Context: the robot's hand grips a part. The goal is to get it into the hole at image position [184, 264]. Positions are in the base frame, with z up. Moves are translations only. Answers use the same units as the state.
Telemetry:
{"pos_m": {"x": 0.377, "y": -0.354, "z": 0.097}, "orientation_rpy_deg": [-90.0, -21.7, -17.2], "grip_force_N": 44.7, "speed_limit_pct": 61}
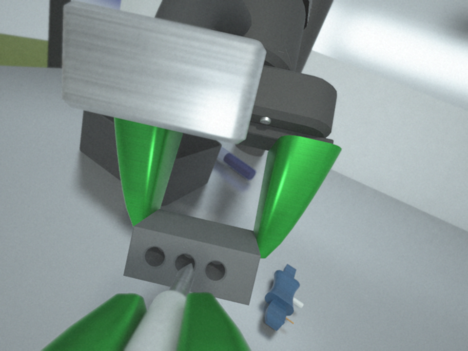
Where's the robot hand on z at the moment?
0.097
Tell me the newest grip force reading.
44.7 N
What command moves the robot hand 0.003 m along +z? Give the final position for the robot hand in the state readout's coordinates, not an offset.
{"x": 0.377, "y": -0.354, "z": 0.100}
